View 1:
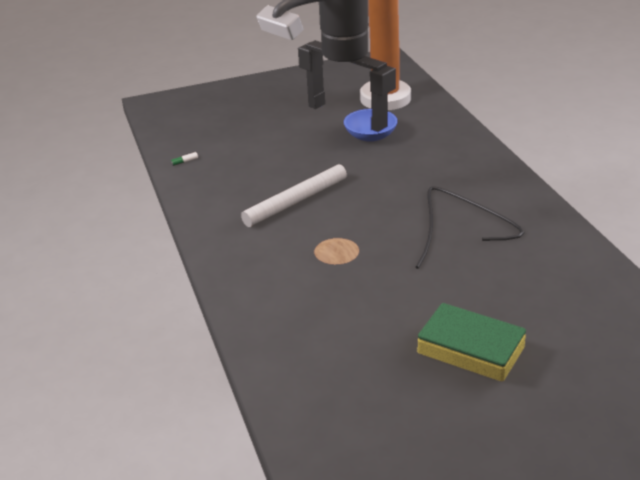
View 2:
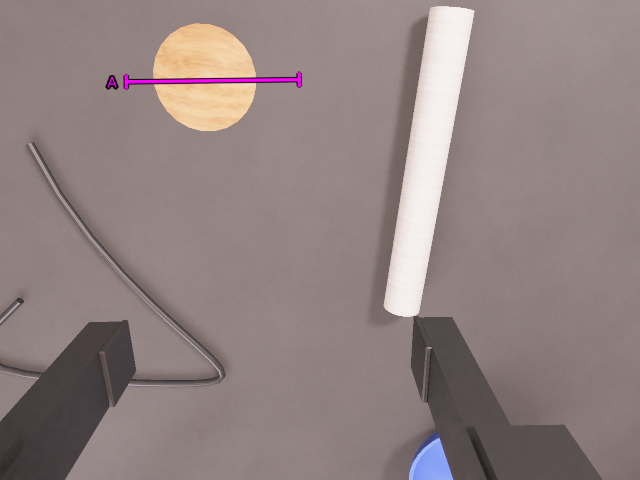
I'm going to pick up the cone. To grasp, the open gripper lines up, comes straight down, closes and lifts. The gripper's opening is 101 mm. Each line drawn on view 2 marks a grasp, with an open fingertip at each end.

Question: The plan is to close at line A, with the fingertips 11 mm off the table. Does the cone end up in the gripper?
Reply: No

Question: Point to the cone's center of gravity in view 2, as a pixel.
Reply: (203, 79)
